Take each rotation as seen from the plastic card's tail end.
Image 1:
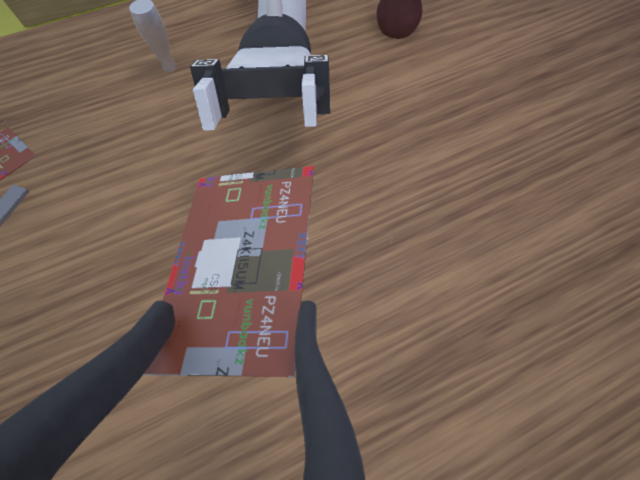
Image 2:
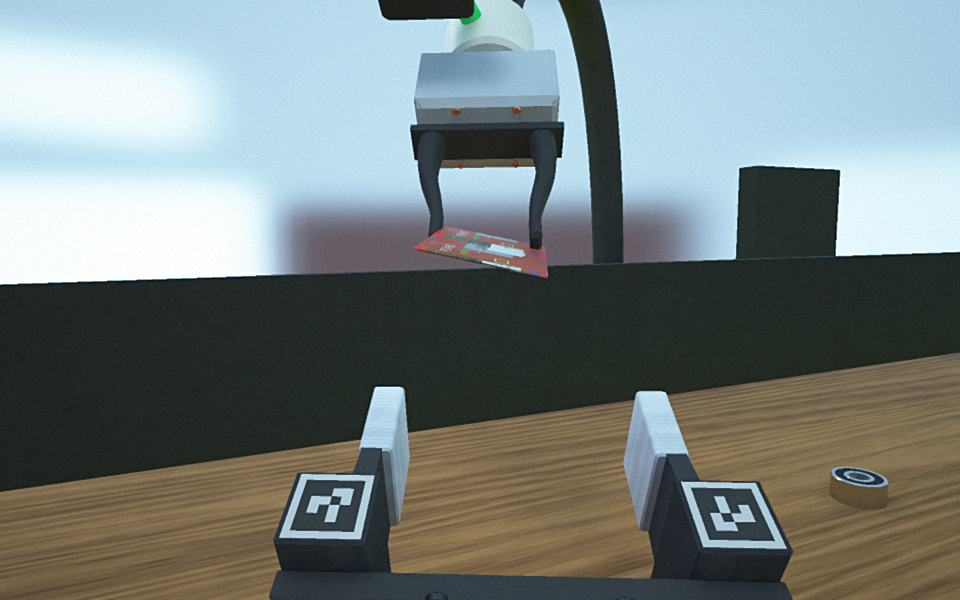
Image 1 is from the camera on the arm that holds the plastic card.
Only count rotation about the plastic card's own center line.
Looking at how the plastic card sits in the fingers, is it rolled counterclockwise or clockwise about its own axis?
counterclockwise

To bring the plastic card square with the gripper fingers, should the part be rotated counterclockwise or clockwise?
clockwise
